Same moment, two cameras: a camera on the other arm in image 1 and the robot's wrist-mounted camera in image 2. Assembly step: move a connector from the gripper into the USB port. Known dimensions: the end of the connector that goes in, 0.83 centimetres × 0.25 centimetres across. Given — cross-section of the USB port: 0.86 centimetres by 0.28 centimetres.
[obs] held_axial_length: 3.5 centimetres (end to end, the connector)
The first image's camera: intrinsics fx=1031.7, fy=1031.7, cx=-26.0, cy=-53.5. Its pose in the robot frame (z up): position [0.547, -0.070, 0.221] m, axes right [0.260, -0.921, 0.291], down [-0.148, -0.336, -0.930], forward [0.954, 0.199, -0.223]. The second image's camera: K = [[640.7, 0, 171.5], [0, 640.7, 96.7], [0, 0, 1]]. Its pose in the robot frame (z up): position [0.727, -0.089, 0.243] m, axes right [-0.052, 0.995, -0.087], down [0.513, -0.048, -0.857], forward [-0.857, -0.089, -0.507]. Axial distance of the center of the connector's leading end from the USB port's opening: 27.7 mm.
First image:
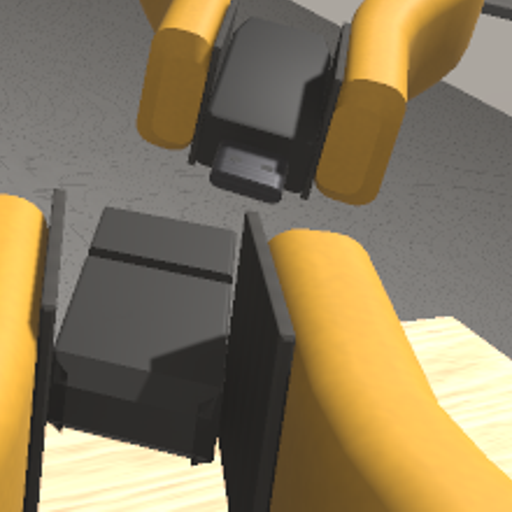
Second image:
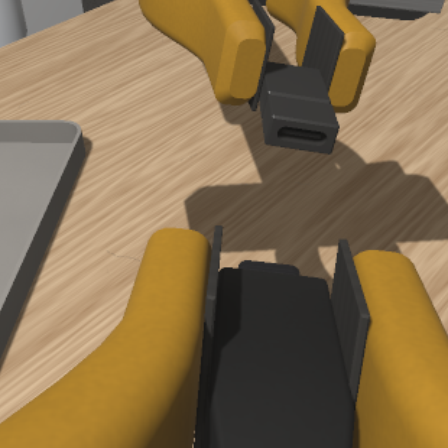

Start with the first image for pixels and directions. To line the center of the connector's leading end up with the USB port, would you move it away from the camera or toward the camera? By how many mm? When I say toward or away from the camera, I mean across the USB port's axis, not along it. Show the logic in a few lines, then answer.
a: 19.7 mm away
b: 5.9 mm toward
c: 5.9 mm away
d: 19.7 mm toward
The first image: tip at [244, 188], USB port at [166, 246]
The second image: tip at [268, 269], USB port at [302, 136]
Let g be the gap along the axis, d the offset away from the first image's camera, and s the offset to the right in the first image
s ≈ 6.8 mm
In the first image it looks 8.6 mm out along the axis: 0.48 g - 0.88 d + 0.06 s = 8.6
In the second image it looks 16.7 mm out along the axis: 0.52 g + 0.78 d - 0.35 s = 16.7
Solving: g = 27.9 mm, d = 5.9 mm
So: b
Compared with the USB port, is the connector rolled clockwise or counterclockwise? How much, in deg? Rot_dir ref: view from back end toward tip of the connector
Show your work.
Across its tip, its midline runs from [209, 177] to [280, 199]
Matched to the USB port, that would run from [208, 180] to [281, 196]
So it's rolled about 6° counterclockwise
So: Counterclockwise, 6 degrees
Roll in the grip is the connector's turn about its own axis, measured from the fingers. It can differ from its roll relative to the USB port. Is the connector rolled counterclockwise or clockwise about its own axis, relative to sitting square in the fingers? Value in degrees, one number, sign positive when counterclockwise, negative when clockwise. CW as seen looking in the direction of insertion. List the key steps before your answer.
Across its tip, its midline runs from [209, 177] to [280, 199]
Square in the fingers, that would run from [209, 177] to [280, 199]
So it's rolled about 0°
So: 0
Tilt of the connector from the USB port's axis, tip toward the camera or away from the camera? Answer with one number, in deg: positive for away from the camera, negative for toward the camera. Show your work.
Tip at [244, 188]
30 mm back along its center line: [277, 62]
If it were straight, that would be at [251, 98]
The difference has a component of 40.8 px toward the camera
At about 6.75 px/mm, that's 40.8 / 6.75 = 6.0 mm
Its back end leans asin(6.0 / 30) = 12° that way, so its tip points away from the camera
So: +12
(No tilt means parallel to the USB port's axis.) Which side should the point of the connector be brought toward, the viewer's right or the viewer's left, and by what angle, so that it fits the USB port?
The viewer's right, 5°
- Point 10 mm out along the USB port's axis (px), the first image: [176, 197]
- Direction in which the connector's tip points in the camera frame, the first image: [-0.37, 0.39, -0.84]
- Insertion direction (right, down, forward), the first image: [-0.28, 0.21, -0.94]
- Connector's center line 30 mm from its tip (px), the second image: [277, 439]
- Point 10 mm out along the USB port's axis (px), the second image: [310, 168]
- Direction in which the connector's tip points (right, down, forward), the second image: [0.12, -0.26, 0.96]
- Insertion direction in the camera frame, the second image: [0.06, -0.46, 0.89]
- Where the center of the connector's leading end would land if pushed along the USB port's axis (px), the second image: [256, 159]
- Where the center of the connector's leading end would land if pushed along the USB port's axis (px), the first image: [234, 320]
